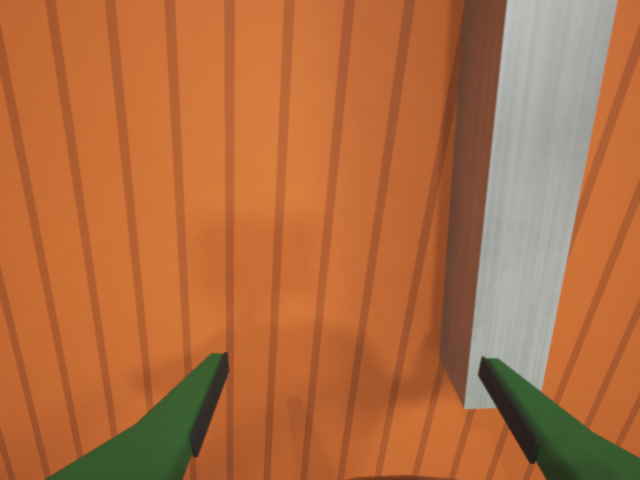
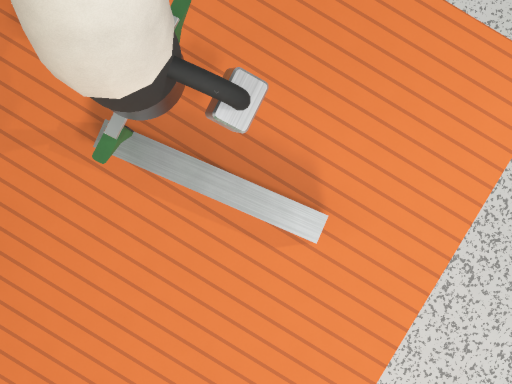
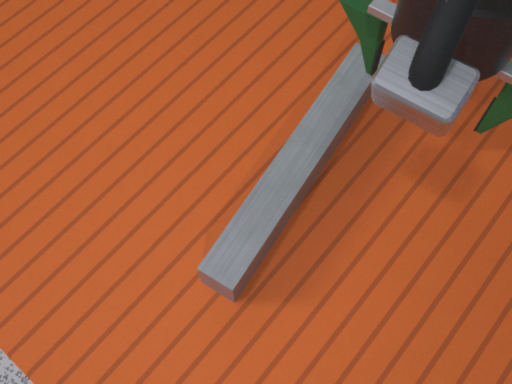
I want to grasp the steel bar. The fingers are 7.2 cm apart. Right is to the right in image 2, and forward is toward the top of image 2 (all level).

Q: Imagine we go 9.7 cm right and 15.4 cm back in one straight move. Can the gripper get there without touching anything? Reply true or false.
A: true
